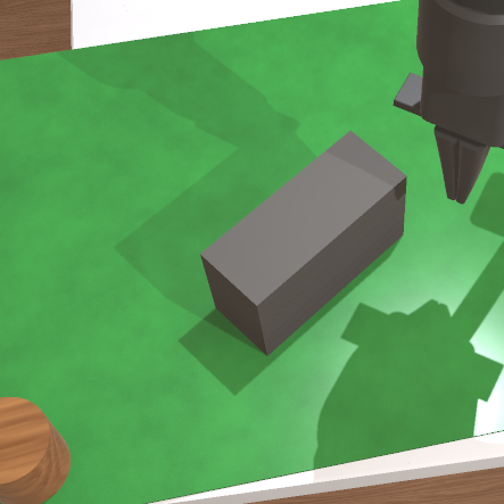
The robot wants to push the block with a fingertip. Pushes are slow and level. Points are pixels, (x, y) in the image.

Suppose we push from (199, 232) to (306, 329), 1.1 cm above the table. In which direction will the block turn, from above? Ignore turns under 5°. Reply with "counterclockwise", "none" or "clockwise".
counterclockwise
